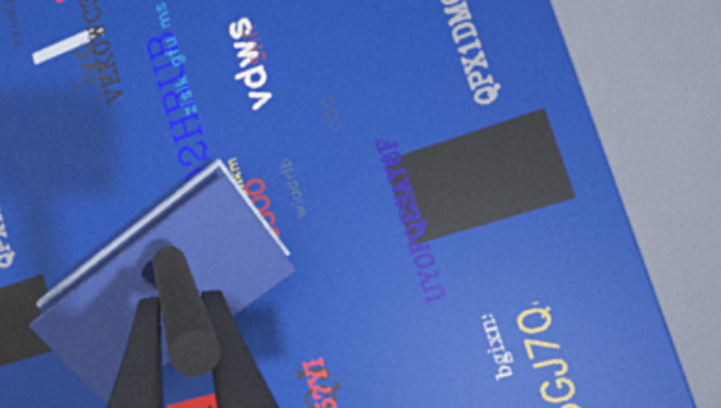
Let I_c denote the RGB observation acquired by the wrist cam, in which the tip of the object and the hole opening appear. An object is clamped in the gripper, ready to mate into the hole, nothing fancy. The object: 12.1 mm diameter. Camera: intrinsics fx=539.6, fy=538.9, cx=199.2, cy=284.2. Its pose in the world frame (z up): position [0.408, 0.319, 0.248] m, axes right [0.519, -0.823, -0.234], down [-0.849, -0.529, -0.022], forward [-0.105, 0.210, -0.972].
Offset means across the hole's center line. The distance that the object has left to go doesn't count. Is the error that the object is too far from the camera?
No
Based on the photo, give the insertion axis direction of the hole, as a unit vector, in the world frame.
[0.18, 0.43, -0.89]
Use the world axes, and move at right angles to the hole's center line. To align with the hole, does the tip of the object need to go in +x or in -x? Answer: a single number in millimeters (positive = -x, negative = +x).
13
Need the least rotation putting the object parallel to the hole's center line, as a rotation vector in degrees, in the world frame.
[-3, -3, -2]
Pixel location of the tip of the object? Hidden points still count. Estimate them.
(169, 262)
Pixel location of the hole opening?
(158, 274)
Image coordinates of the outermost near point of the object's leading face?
(169, 246)
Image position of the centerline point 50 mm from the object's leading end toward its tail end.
(184, 316)
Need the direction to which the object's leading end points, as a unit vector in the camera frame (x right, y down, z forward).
[-0.13, -0.33, 0.93]
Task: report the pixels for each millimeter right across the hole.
2.5
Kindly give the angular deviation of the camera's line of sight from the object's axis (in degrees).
18°
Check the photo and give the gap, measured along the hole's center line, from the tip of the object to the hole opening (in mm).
24 mm
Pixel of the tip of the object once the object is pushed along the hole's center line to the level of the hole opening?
(169, 243)
